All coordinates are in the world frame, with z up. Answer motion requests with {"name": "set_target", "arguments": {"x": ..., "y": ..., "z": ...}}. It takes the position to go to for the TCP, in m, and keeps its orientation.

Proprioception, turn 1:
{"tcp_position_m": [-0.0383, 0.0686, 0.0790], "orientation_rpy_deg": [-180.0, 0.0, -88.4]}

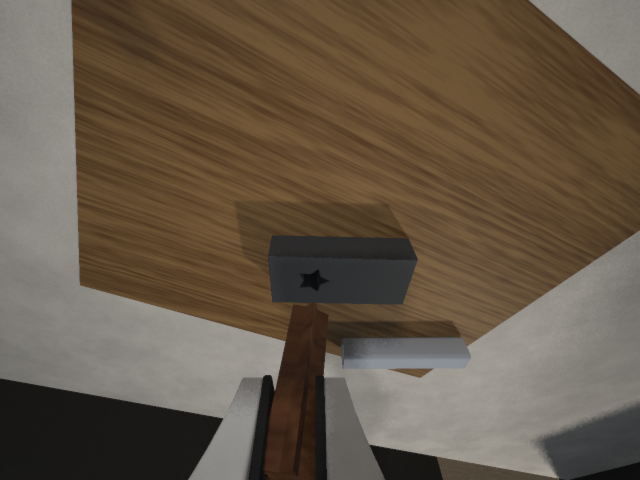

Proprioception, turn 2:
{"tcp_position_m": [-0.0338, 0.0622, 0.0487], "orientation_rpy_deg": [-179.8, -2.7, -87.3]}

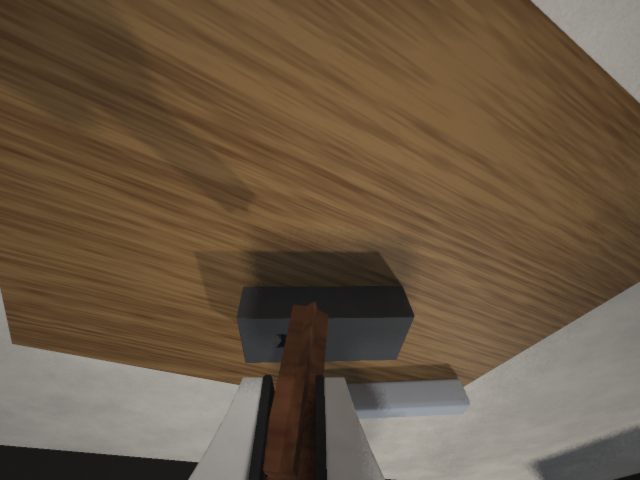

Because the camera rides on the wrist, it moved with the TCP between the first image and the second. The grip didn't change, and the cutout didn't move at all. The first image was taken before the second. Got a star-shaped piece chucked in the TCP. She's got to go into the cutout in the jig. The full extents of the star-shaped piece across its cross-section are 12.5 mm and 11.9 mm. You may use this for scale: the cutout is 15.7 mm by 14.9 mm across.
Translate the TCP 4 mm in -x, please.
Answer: {"name": "set_target", "arguments": {"x": -0.0378, "y": 0.0622, "z": 0.0487}}
